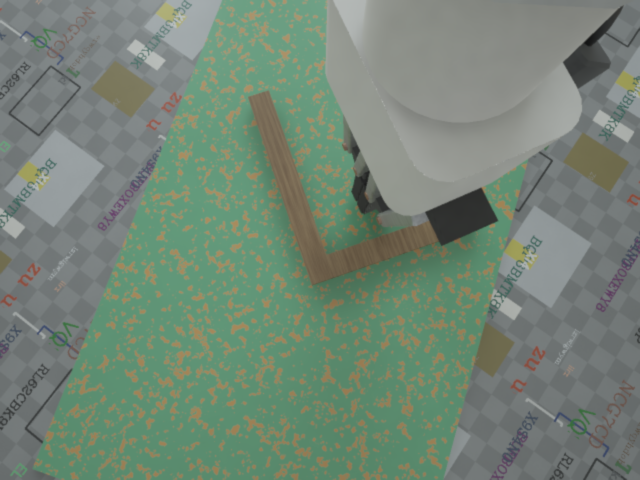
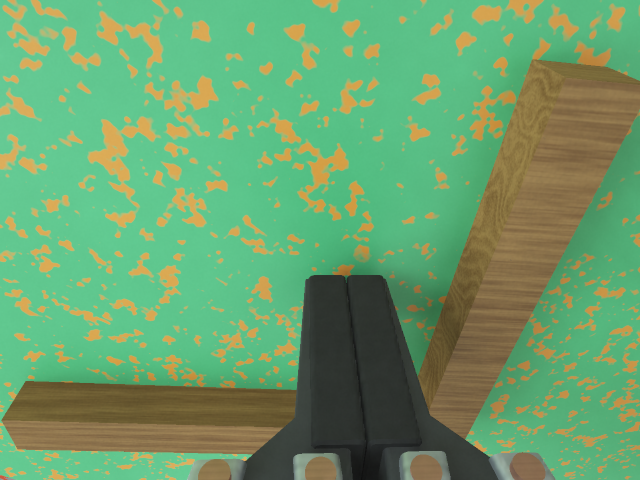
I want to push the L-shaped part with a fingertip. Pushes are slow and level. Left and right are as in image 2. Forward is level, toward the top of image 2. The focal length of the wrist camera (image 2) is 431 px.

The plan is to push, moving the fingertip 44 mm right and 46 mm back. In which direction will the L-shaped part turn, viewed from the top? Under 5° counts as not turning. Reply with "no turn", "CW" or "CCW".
CW
